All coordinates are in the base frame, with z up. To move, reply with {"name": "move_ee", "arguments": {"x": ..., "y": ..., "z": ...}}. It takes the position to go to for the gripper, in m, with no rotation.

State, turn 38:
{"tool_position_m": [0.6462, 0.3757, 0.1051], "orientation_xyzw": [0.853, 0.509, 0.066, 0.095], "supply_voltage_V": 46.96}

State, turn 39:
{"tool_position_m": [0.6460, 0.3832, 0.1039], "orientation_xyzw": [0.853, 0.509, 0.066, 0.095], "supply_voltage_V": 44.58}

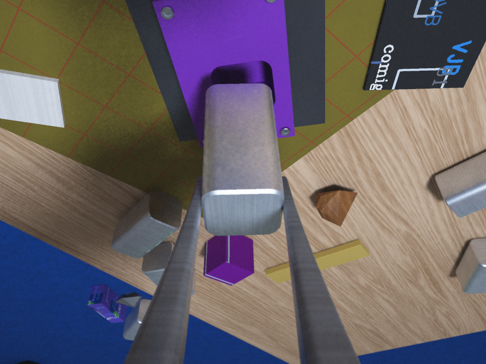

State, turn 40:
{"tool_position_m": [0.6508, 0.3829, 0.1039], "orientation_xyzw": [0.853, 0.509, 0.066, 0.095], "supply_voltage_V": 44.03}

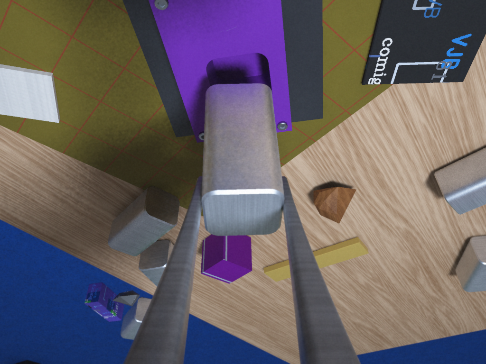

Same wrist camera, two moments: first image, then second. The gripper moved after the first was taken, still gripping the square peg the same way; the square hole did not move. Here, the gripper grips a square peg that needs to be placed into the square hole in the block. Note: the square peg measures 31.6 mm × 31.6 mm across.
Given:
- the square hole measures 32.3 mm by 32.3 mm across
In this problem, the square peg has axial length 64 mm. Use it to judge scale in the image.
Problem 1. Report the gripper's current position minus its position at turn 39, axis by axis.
[0.0048, -0.0003, 0.0000]
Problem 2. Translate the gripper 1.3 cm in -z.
{"name": "move_ee", "arguments": {"x": 0.6508, "y": 0.3829, "z": 0.0909}}
